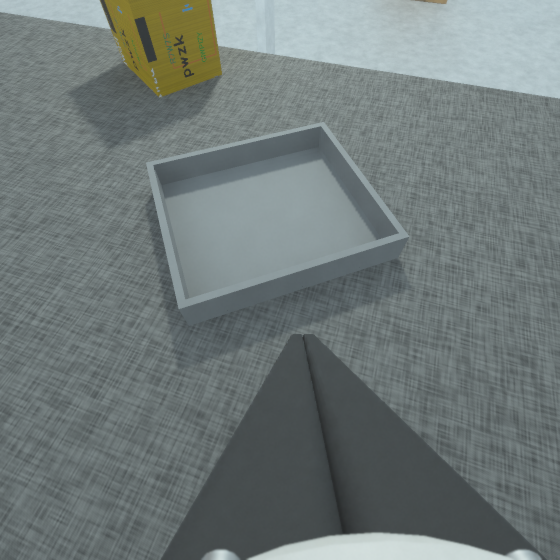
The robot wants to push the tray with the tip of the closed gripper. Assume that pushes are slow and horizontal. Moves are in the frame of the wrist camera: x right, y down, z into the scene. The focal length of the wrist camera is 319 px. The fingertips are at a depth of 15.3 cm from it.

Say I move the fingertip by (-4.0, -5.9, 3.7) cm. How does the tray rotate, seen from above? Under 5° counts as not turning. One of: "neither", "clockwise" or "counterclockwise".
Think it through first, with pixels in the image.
The push goes from (302, 338) to (231, 227).
In the image, it goes mostly up.
The center of mass is at (267, 212). Projected to the push's height, it's at (266, 208).
The push's line passes left of the center of mass.
Pushing up, left of the center of mass, turns it clockwise.
Answer: clockwise

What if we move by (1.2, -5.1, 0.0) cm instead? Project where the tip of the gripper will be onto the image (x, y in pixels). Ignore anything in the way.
(327, 231)
